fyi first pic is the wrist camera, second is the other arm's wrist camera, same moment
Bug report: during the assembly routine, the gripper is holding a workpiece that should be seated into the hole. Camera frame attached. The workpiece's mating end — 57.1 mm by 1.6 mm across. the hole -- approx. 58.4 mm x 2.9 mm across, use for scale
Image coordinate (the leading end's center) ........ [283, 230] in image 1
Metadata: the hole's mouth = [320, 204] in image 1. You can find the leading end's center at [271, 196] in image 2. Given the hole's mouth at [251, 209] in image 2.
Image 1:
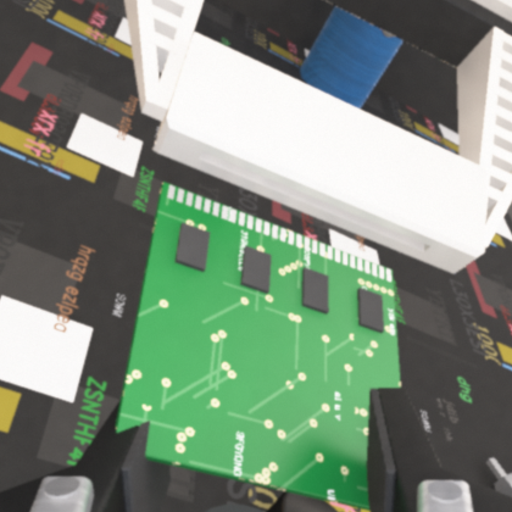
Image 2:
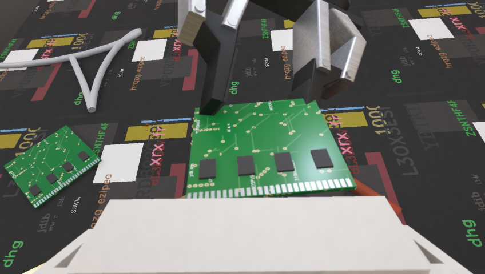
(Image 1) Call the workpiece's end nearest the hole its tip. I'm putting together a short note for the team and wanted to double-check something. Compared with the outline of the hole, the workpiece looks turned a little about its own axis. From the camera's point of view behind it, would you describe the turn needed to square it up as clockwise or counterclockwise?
Counterclockwise
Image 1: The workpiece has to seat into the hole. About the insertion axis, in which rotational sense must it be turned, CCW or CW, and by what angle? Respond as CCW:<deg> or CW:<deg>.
CCW:3.0
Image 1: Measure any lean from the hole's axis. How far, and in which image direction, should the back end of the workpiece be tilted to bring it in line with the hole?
6.4° to the left
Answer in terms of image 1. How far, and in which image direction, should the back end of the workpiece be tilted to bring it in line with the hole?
6.4° to the left
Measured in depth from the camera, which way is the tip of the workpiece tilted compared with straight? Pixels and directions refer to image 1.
Away from the camera
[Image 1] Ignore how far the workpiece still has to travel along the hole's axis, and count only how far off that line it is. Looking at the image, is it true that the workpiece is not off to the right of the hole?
Yes
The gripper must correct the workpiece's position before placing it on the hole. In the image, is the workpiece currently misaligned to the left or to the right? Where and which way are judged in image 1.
To the left
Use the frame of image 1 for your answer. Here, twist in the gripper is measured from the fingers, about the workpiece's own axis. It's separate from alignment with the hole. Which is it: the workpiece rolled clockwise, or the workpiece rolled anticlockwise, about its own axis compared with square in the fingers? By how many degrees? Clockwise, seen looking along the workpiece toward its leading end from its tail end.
Clockwise, 28.7 deg
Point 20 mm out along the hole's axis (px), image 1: [308, 278]
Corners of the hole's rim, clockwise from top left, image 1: [203, 151], [430, 246], [424, 251], [198, 158]
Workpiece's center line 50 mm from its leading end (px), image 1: [274, 434]
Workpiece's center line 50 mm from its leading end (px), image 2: [256, 115]
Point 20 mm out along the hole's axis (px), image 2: [250, 173]
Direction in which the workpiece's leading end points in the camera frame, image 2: [0.06, 0.59, -0.80]
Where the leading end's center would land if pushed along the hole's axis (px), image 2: [273, 214]
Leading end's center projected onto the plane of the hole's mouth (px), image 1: [290, 198]
